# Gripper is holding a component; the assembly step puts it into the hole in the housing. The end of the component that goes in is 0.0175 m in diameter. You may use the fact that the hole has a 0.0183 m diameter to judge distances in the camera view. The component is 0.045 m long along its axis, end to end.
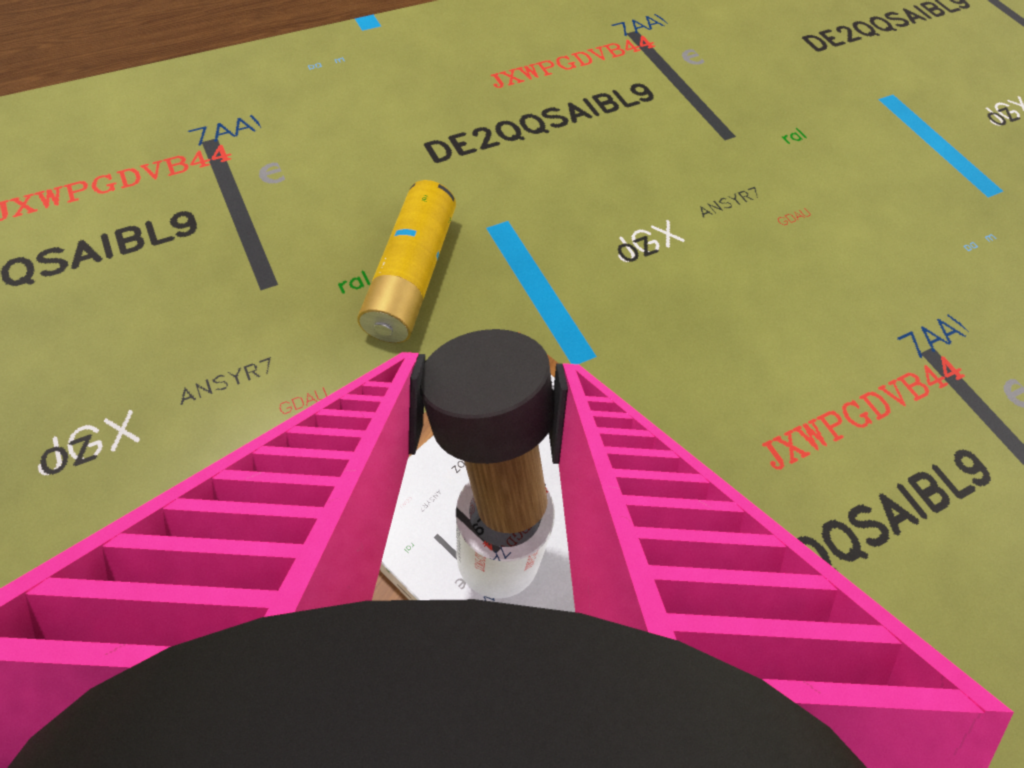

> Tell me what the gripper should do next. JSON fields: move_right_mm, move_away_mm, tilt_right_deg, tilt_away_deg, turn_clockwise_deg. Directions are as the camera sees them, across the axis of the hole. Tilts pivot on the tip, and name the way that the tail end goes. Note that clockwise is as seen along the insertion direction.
{"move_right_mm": -1.3, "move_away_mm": -1.1, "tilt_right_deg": 14, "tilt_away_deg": -16, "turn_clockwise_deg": 0}
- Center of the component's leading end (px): [512, 503]
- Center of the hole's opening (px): [505, 511]
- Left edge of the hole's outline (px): [469, 504]
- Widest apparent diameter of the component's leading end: 70 px
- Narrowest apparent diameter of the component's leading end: 56 px
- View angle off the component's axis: 38 degrees
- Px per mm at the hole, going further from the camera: 3.8
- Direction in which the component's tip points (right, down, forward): [0.13, 0.73, 0.67]
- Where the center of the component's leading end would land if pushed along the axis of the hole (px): [511, 508]
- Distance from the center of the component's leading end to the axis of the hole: 1.7 mm
